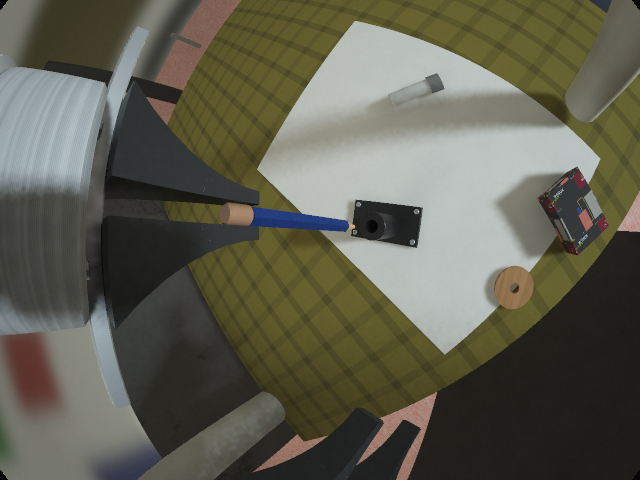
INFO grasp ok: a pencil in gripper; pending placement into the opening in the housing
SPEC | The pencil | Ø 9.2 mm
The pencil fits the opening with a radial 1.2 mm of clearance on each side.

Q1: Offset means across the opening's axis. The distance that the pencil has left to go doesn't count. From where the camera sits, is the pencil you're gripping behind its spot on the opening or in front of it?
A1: Behind
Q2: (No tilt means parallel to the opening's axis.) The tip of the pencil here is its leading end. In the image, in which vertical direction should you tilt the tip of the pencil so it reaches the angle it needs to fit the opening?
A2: Up
